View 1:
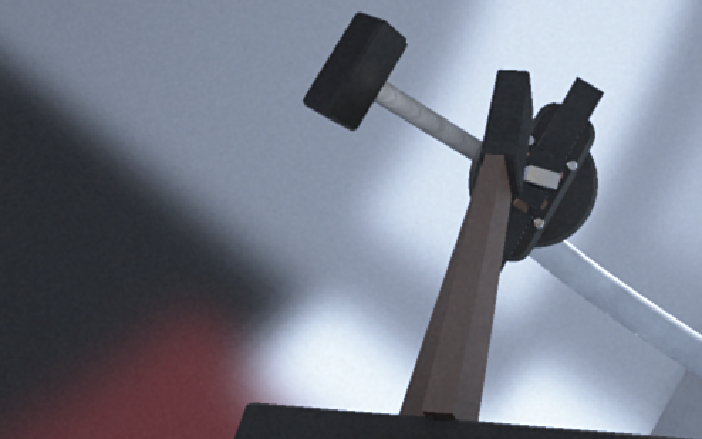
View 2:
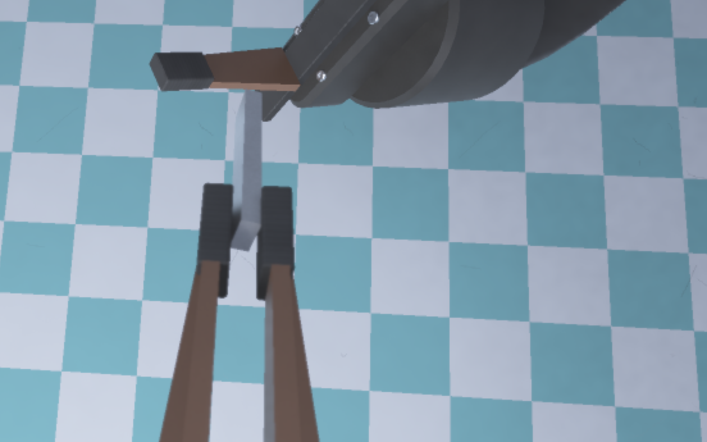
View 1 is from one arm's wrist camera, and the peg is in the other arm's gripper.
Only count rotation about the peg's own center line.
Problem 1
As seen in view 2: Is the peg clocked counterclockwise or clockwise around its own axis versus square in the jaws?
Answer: clockwise
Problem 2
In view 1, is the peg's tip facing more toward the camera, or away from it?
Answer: toward
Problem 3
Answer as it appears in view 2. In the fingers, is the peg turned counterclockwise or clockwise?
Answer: clockwise
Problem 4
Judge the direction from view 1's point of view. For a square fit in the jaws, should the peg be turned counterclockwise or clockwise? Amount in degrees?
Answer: clockwise, 13°
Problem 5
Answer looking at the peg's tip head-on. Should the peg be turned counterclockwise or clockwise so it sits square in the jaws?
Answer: clockwise
